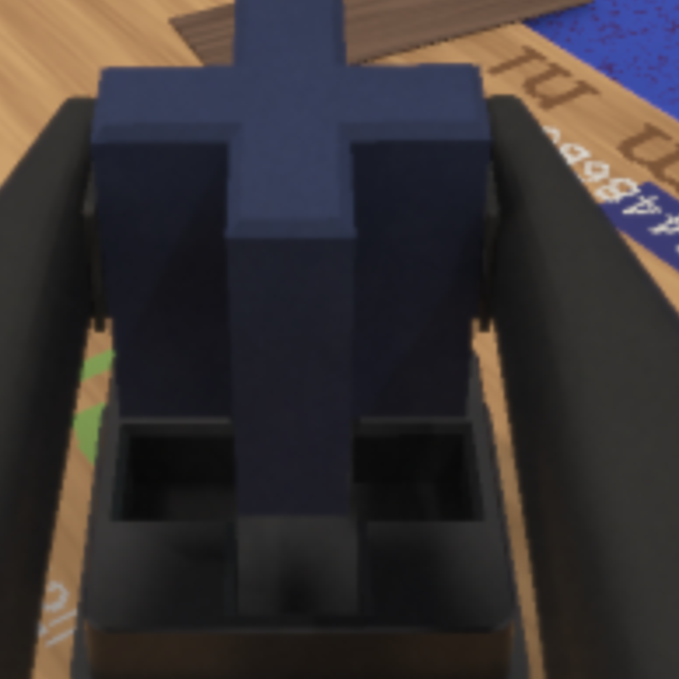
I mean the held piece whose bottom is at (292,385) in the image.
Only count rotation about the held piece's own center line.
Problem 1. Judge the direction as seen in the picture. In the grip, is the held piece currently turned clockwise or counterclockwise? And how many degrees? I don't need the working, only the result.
counterclockwise, 1°
